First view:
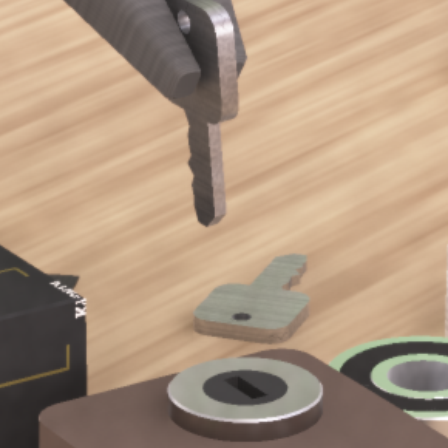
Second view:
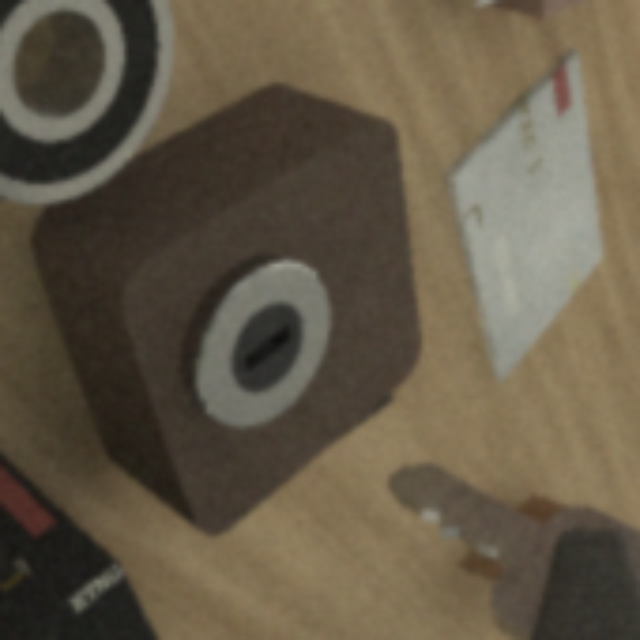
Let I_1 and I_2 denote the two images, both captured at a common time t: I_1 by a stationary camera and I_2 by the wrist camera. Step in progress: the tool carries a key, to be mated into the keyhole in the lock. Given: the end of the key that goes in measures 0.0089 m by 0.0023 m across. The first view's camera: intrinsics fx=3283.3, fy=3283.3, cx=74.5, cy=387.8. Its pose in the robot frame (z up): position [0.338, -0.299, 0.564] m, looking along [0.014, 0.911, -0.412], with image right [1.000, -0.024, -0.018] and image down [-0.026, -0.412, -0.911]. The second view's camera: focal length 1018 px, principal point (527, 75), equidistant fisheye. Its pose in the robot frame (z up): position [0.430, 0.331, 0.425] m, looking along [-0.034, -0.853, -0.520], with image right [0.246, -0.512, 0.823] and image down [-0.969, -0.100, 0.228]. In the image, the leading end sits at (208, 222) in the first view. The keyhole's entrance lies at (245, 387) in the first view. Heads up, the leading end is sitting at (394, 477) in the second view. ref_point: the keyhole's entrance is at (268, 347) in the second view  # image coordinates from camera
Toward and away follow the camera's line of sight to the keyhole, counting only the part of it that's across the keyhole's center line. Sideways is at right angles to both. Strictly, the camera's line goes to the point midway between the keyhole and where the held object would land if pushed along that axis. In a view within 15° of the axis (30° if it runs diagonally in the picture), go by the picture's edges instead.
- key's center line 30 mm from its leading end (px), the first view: (195, 60)
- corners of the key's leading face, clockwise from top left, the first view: (198, 222), (209, 218), (218, 223), (206, 227)
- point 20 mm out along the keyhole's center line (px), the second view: (367, 402)
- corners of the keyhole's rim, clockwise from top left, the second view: (243, 357), (289, 323), (292, 338), (247, 372)
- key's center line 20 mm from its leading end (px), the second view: (519, 551)
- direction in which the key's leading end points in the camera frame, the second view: [-0.83, -0.30, 0.48]
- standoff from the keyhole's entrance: 29.7 mm
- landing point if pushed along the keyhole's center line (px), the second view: (243, 388)
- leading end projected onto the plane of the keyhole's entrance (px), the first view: (208, 380)
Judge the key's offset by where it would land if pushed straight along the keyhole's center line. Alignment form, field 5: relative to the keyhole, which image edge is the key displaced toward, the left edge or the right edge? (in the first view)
Left edge
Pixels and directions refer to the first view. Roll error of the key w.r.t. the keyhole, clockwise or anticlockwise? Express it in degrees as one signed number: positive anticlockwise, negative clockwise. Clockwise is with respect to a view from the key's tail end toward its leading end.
0
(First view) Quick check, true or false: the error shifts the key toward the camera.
False
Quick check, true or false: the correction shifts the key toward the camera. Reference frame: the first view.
True
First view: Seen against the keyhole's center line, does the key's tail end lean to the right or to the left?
left
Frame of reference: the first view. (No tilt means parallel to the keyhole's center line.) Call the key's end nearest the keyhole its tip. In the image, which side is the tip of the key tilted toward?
Right
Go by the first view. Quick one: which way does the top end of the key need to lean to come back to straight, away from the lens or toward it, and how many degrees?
Away from the lens, 3°
